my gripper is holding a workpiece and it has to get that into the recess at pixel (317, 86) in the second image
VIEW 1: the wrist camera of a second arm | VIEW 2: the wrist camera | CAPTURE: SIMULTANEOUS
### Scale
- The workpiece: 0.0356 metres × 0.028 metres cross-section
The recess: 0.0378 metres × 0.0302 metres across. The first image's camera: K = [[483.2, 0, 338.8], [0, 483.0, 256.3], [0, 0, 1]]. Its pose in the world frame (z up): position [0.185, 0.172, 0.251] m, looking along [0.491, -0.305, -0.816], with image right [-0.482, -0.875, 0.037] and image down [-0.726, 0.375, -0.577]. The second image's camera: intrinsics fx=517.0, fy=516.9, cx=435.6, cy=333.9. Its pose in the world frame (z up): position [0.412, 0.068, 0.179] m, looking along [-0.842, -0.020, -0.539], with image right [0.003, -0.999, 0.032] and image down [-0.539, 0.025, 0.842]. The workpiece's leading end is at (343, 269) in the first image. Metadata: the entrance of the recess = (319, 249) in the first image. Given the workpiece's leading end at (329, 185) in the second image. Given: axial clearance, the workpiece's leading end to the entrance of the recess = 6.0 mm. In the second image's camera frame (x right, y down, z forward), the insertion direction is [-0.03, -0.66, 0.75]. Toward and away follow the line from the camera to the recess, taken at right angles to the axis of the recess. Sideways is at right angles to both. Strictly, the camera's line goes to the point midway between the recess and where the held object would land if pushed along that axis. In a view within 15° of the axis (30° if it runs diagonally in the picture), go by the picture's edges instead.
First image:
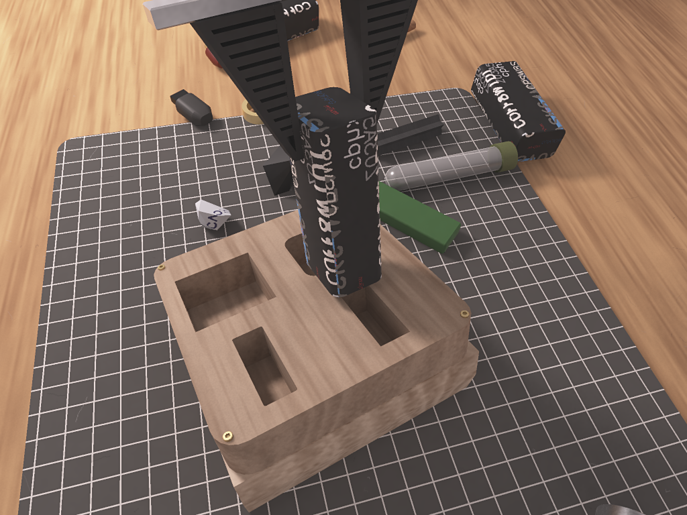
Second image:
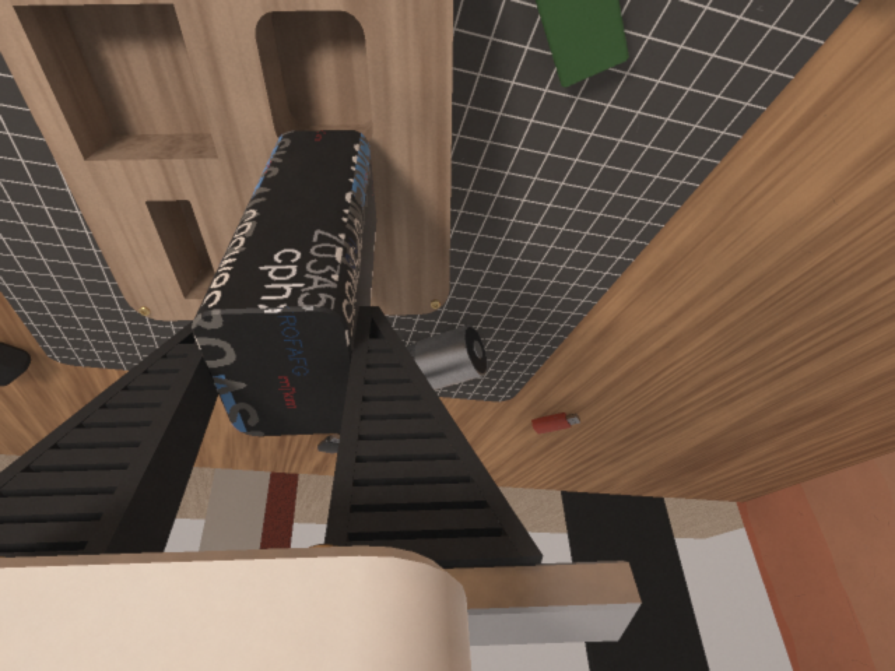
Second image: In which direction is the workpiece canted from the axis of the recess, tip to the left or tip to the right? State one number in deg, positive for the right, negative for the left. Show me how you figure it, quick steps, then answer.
Tip at (329, 185)
50 mm back along its center line: (308, 276)
If it were straight, that would be at (304, 275)
The difference has a component of 4.1 px to the right
At about 4.2 px/mm, that's 4.1 / 4.2 = 1.0 mm
Its tail end leans asin(1.0 / 50) = 1° that way, so its tip points to the left
=> -1
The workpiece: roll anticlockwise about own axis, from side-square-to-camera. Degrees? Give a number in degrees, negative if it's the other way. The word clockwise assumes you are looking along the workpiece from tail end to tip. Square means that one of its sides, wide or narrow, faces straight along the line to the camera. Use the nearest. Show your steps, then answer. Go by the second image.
Across its tip, its midline runs from (287, 187) to (371, 184)
Square to the camera, that would run from (287, 173) to (370, 198)
So it's rolled about 20° anticlockwise
=> 20
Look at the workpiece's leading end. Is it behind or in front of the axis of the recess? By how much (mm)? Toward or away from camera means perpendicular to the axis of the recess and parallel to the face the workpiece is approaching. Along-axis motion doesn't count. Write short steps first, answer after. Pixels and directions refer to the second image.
The second image: tip at (329, 185), recess at (317, 86)
The first image: tip at (343, 269), recess at (319, 249)
Let g be the gap along the axis, d the offset away from the second image's camera, and s the offset to the right in the second image
s ≈ 13.0 mm
In the second image it looks 24.0 mm out along the axis: 0.31 g + 0.94 d - 0.12 s = 24.0
In the first image it looks -11.8 mm out along the axis: 0.78 g - 0.63 d - 0.07 s = -11.8
Solving: g = 6.3 mm, d = 25.1 mm
=> 25.1 mm behind
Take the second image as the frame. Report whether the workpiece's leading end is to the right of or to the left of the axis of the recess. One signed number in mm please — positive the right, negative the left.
13.0
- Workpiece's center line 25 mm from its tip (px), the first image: (339, 229)
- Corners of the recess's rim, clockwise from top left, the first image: (281, 241), (327, 222), (360, 257), (309, 279)
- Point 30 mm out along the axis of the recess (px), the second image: (300, 121)
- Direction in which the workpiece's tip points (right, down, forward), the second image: [-0.05, -0.66, 0.75]
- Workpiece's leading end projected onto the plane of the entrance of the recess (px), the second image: (331, 177)
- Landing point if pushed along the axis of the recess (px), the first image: (344, 277)
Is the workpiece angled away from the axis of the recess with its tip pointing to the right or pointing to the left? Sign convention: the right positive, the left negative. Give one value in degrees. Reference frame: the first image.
-1
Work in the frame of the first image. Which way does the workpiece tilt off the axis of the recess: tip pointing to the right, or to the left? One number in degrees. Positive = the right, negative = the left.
-1
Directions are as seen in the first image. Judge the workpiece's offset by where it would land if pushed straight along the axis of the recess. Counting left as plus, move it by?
11.0 mm
